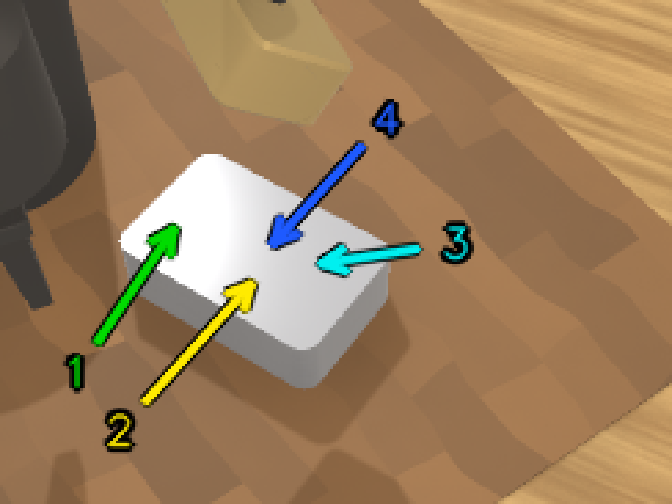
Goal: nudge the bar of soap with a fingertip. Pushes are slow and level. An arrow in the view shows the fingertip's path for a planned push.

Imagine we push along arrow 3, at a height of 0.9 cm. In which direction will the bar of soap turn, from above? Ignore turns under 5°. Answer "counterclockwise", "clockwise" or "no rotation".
clockwise
